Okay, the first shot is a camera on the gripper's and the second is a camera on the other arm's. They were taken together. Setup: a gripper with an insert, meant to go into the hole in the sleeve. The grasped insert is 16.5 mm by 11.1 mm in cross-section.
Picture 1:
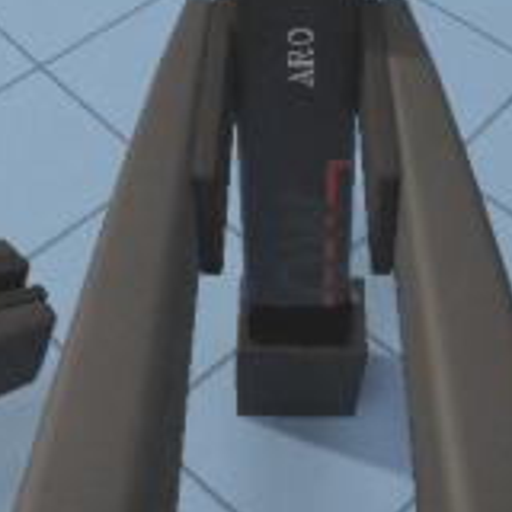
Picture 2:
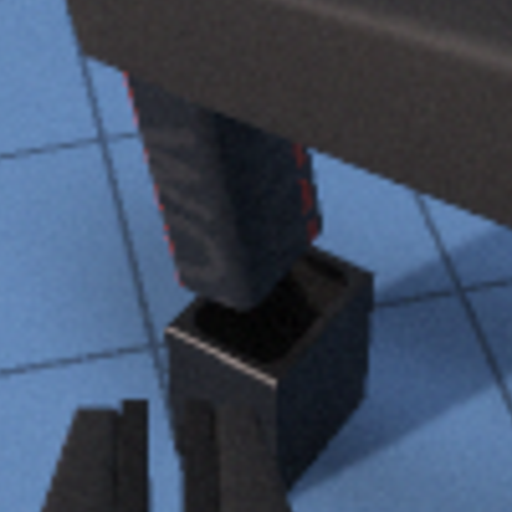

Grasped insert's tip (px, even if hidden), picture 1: (296, 282)
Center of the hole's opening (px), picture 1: (302, 314)
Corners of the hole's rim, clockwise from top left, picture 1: (249, 282), (353, 284), (356, 346), (247, 343)
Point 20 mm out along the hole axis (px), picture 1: (308, 246)
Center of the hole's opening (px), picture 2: (271, 298)
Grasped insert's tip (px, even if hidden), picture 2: (252, 257)
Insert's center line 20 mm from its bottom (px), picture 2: (222, 121)
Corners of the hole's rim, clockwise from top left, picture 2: (269, 234), (354, 274), (273, 368), (186, 323)
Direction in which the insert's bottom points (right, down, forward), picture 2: [0.20, 0.72, 0.67]
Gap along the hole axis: 7 mm
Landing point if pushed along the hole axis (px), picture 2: (252, 298)
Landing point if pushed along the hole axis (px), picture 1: (294, 304)

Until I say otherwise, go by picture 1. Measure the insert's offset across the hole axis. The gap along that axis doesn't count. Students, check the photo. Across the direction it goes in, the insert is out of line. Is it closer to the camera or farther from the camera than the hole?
Farther

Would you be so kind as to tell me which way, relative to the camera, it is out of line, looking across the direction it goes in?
Away from the camera

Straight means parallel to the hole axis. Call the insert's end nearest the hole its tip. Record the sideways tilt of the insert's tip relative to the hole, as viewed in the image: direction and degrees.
Right, 3°

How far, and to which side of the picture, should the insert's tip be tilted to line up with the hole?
3° to the left

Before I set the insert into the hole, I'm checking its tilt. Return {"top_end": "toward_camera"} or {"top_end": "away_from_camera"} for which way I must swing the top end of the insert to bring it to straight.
{"top_end": "toward_camera"}

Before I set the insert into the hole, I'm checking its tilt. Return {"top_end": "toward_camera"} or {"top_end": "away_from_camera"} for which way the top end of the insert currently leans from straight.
{"top_end": "away_from_camera"}

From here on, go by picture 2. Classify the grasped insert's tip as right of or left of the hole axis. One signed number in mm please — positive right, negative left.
-2

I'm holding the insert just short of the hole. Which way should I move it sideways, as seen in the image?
Right.
